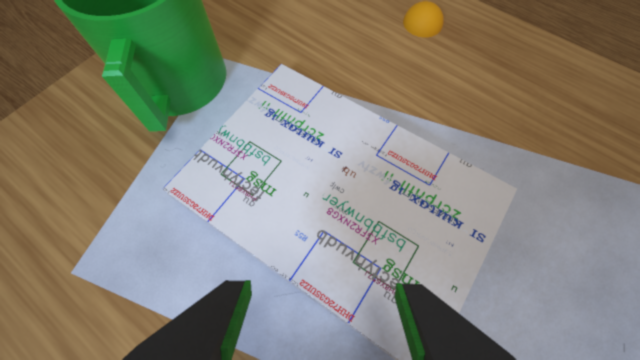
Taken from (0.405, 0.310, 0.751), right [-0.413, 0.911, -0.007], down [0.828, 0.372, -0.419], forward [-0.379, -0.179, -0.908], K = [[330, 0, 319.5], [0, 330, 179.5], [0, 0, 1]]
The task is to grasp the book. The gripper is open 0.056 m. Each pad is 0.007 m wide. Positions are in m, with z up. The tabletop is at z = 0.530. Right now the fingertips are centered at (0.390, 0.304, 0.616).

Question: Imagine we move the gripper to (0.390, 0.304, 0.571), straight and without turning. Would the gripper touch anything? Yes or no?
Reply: No
